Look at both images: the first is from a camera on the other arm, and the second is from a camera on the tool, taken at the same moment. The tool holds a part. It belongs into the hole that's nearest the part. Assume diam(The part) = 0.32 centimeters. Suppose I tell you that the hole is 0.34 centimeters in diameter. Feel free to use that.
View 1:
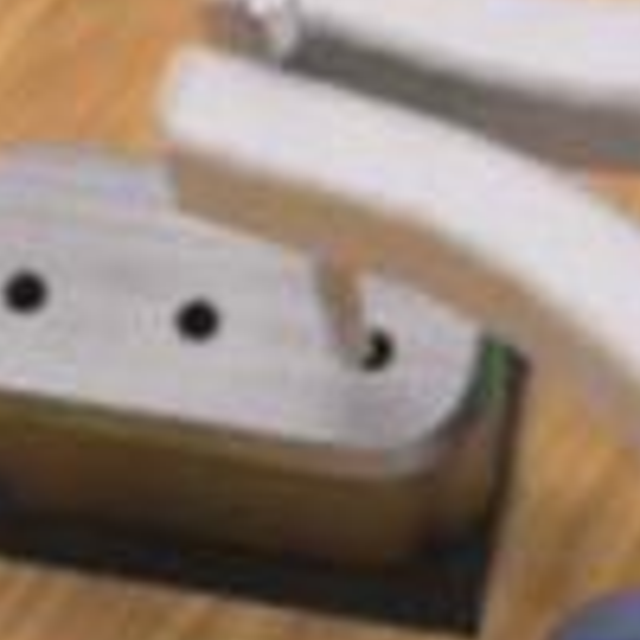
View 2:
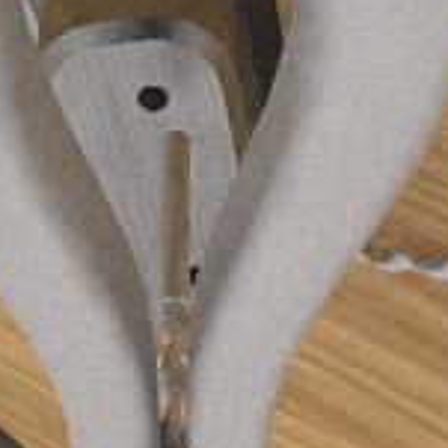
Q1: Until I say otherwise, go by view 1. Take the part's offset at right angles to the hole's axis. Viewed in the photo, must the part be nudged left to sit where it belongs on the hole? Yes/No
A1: No
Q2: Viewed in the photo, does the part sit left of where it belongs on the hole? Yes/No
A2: Yes
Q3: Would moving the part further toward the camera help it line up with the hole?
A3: No
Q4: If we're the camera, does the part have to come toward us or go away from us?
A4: away from us
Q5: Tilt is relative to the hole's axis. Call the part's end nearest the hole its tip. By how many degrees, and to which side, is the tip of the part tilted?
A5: 2° to the right
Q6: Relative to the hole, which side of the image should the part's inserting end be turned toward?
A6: Left
